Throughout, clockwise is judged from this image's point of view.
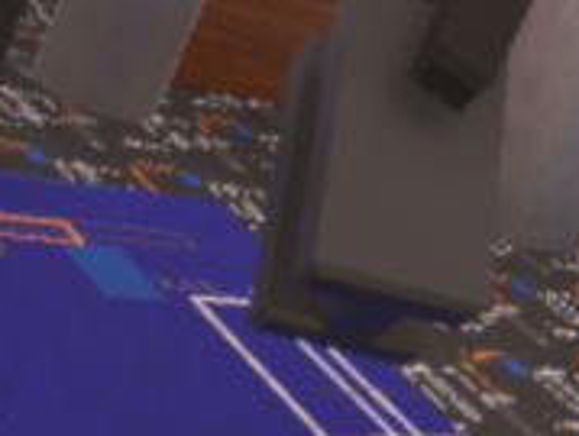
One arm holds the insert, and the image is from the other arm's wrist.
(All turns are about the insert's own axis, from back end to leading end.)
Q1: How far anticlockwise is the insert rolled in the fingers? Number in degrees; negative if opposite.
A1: 8

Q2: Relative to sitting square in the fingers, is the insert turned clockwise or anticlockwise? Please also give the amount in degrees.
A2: 8 deg anticlockwise
